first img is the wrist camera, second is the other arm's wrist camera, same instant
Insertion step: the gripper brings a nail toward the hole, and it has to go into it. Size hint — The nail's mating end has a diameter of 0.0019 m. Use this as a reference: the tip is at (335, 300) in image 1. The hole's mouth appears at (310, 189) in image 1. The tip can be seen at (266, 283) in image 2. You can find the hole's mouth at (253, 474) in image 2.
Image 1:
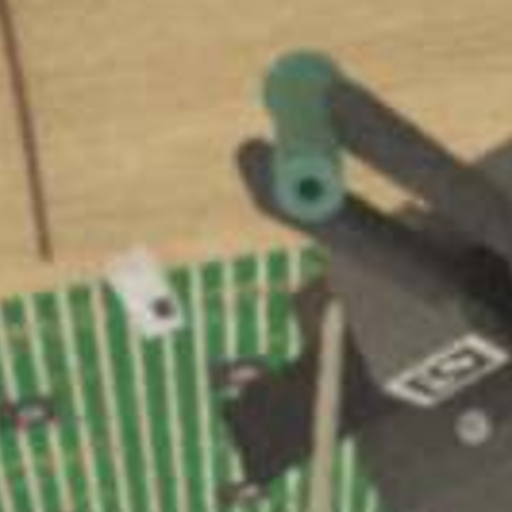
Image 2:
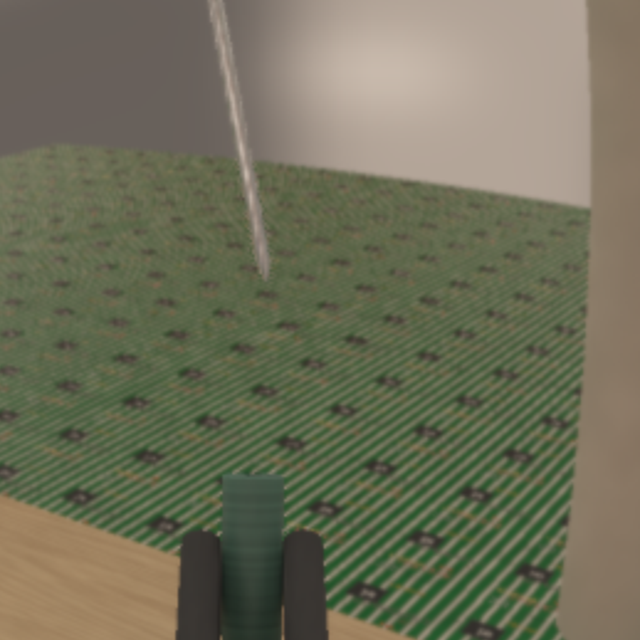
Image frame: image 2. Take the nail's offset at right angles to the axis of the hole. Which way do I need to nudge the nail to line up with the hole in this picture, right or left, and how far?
Left, 1.5 mm
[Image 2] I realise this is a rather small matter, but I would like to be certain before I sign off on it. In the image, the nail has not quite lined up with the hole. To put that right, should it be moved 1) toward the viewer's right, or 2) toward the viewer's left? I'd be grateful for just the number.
2
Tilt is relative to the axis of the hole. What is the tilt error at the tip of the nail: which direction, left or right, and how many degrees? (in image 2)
Right, 11°
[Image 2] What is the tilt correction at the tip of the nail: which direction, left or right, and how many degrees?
Left, 11°
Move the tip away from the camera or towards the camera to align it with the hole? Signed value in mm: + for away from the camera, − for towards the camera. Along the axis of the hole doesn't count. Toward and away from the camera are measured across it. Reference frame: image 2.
1.3
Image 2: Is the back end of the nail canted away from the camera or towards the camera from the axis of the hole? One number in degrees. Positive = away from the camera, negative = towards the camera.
-7
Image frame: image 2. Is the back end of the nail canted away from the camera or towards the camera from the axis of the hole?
towards
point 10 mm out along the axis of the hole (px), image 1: (312, 230)
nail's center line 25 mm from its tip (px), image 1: (322, 479)
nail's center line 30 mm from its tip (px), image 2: (225, 58)
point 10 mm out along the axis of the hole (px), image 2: (254, 397)
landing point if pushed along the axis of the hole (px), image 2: (264, 475)
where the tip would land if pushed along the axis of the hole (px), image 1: (327, 191)
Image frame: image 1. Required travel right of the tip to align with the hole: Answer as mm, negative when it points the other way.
-2.0
